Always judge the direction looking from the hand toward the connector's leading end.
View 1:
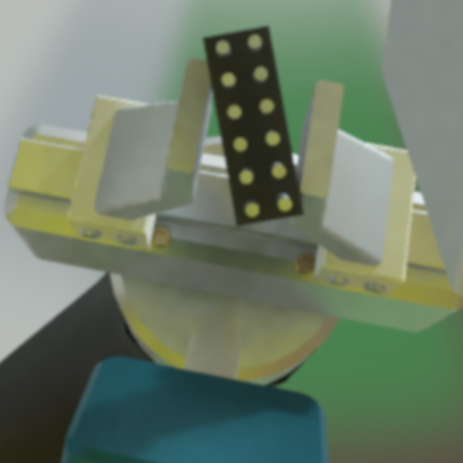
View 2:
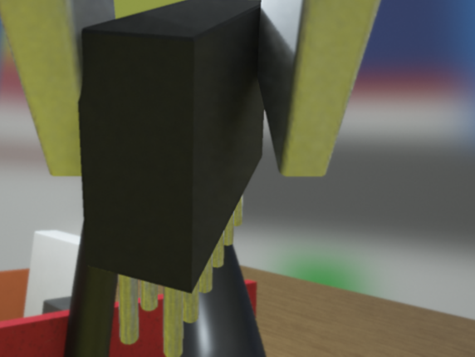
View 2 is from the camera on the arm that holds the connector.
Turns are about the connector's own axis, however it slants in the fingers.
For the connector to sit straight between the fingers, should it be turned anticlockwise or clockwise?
anticlockwise
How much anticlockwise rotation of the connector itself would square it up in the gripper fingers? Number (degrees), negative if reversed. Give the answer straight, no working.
20.3
